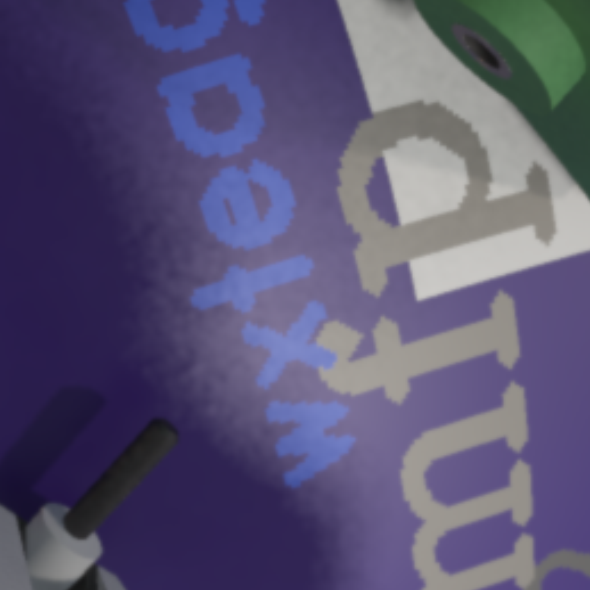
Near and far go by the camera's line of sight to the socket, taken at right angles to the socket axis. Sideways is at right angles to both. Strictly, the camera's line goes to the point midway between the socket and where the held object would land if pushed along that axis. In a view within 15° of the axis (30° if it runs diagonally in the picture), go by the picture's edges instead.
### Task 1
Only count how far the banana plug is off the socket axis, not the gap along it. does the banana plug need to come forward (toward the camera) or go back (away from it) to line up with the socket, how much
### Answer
forward, 16.4 mm
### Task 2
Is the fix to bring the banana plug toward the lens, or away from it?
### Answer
Toward the lens, 16.4 mm.
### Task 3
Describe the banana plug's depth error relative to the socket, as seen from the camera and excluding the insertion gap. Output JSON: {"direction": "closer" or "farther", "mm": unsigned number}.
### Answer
{"direction": "farther", "mm": 16.4}
